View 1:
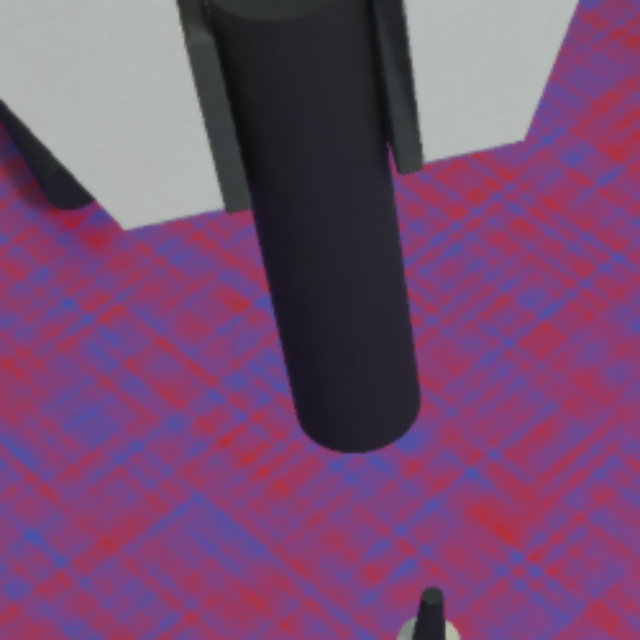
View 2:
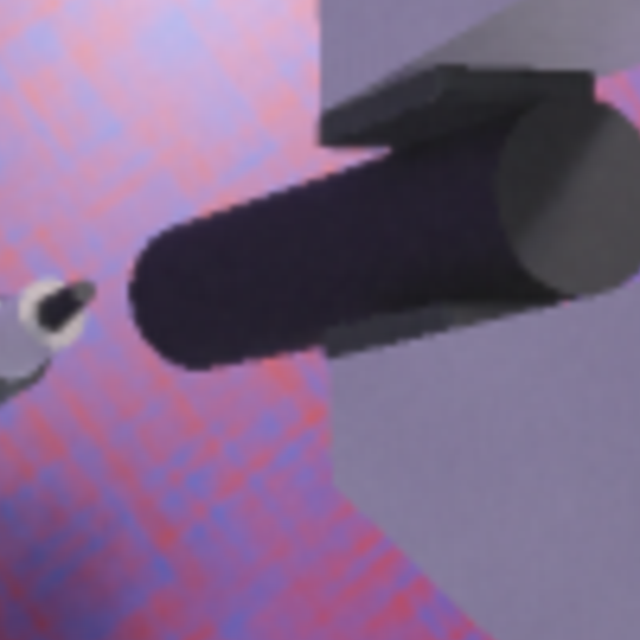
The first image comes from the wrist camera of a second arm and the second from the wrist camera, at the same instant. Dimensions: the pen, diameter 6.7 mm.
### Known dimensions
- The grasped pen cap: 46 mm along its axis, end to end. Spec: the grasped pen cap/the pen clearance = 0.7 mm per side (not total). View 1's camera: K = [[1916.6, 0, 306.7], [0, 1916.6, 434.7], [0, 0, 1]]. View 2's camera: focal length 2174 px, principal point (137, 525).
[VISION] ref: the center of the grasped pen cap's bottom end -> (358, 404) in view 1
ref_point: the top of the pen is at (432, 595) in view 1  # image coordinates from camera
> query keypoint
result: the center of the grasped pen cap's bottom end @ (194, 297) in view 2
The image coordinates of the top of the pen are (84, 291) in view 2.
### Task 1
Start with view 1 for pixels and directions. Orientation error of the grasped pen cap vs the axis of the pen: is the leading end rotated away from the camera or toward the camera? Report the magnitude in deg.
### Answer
Away, 3°

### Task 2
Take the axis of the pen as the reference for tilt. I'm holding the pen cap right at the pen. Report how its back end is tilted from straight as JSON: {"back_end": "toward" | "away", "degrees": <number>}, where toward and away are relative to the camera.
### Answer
{"back_end": "toward", "degrees": 3}
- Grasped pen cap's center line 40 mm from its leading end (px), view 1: (294, 37)
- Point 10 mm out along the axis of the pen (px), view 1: (438, 531)
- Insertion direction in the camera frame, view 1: [0.00, 0.64, 0.77]
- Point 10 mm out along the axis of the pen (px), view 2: (130, 259)
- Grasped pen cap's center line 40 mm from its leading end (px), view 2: (515, 213)
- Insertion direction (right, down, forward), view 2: [-0.38, 0.15, 0.91]
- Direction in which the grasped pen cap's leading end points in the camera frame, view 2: [-0.41, 0.02, 0.91]
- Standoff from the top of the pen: 26.0 mm
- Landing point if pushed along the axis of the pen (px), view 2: (65, 374)
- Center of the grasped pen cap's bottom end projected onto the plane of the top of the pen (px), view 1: (353, 585)
